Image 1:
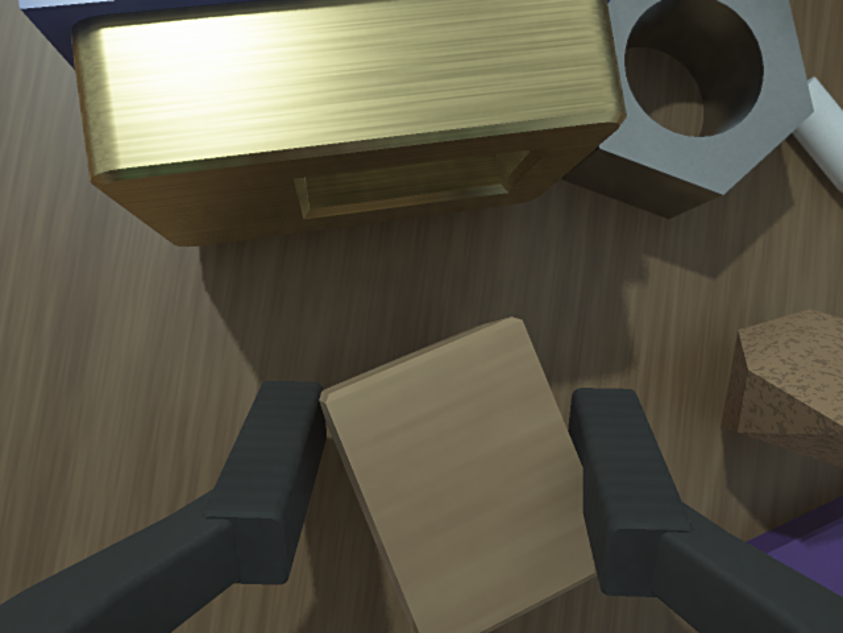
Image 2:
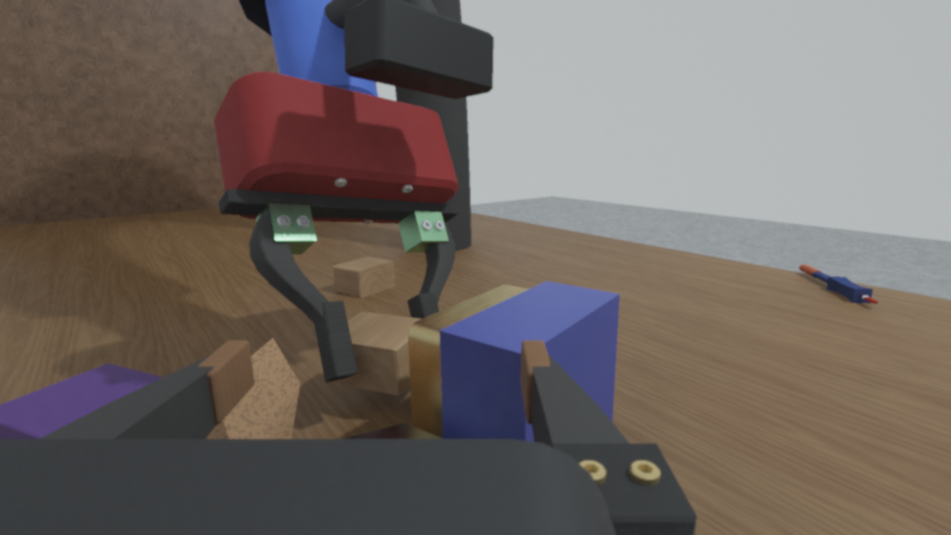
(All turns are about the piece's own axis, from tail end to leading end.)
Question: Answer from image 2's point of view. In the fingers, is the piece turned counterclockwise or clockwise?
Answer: Counterclockwise
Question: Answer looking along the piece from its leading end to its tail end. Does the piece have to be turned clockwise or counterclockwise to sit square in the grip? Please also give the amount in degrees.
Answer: Clockwise, 15°
